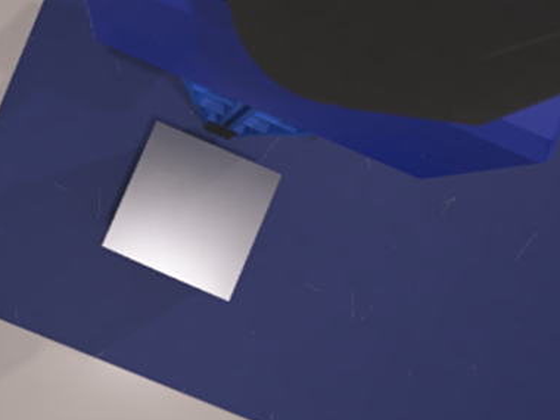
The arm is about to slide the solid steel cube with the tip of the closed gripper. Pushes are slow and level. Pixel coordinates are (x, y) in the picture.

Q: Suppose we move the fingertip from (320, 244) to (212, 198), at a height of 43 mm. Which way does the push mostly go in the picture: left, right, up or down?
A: left

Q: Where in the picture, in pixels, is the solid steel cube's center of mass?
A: (186, 211)

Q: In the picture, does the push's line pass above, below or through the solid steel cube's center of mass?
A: Above it

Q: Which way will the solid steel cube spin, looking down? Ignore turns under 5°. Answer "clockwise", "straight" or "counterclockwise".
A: counterclockwise
